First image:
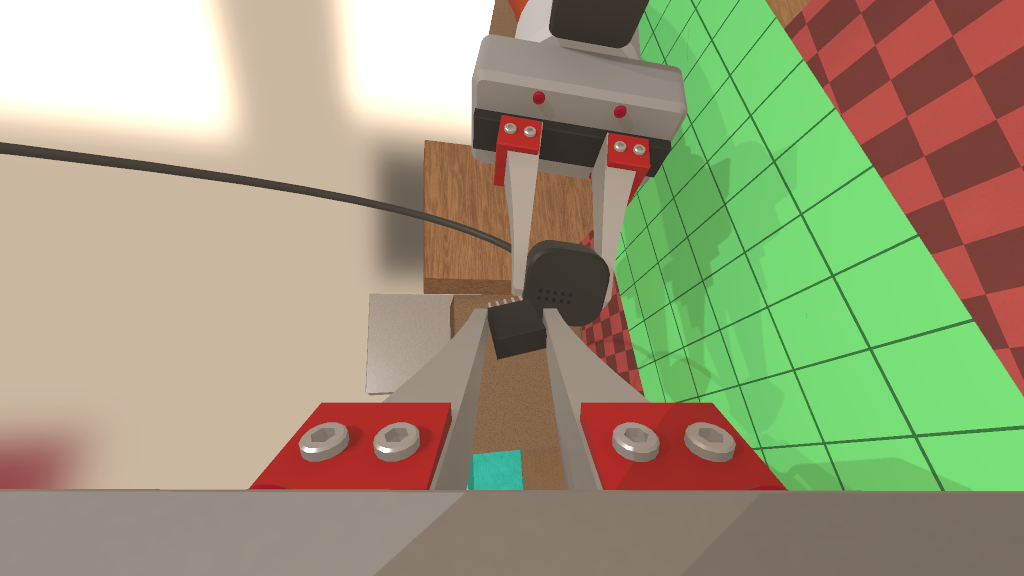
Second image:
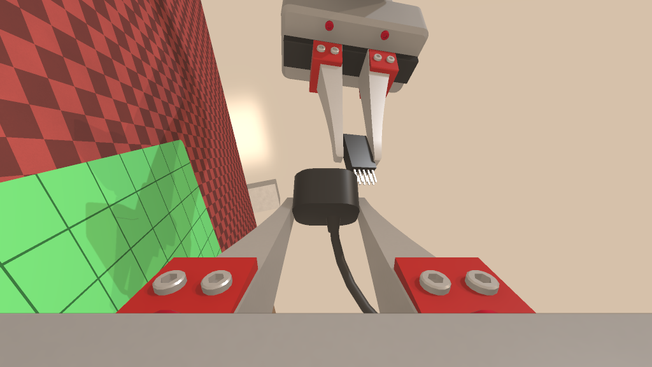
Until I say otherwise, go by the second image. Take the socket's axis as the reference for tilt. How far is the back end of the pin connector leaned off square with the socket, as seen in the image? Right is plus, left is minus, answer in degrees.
-10°
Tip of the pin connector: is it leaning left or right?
Right.
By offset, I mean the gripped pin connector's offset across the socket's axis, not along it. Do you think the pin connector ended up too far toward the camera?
No
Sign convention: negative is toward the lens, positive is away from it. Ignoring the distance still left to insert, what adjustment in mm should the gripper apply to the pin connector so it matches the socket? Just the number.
-5.6
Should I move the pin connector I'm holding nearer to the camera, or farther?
I should move it nearer.
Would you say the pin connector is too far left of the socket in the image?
No
